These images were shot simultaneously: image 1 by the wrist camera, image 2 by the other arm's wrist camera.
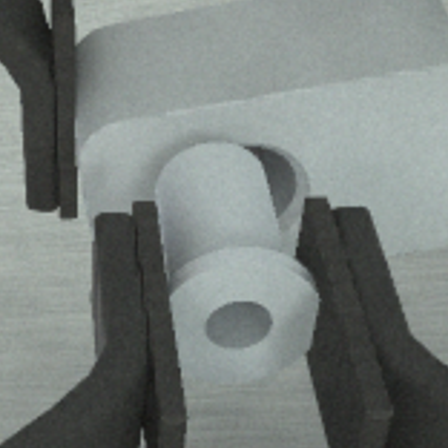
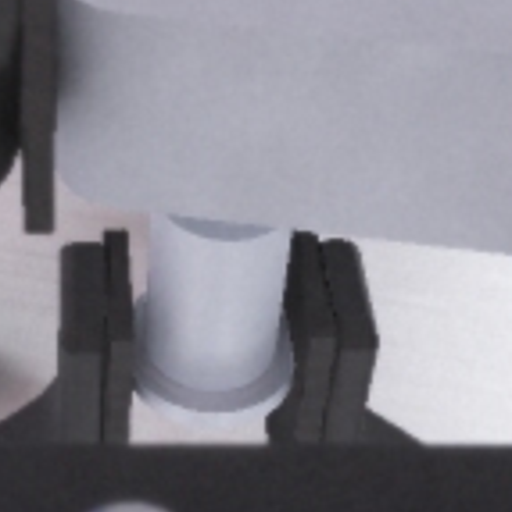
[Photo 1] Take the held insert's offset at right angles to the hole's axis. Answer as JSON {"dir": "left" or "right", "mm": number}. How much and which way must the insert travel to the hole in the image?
{"dir": "right", "mm": 3.0}
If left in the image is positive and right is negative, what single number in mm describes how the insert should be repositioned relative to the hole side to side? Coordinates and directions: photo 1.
-3.0 mm
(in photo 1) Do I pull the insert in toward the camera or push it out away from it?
Push it out away from the camera, 5.0 mm.
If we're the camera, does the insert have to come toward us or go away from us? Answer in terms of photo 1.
away from us
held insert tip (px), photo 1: [210, 187]
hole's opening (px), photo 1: [244, 197]
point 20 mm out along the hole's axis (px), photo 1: [275, 331]
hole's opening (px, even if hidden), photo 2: [278, 117]
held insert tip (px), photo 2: [224, 188]
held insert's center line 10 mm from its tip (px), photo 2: [215, 277]
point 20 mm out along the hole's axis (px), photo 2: [256, 291]
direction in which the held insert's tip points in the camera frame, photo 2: [0.01, -0.78, -0.62]
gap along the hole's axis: 3.5 mm
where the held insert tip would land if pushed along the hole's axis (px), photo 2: [227, 155]
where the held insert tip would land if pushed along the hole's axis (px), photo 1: [206, 165]
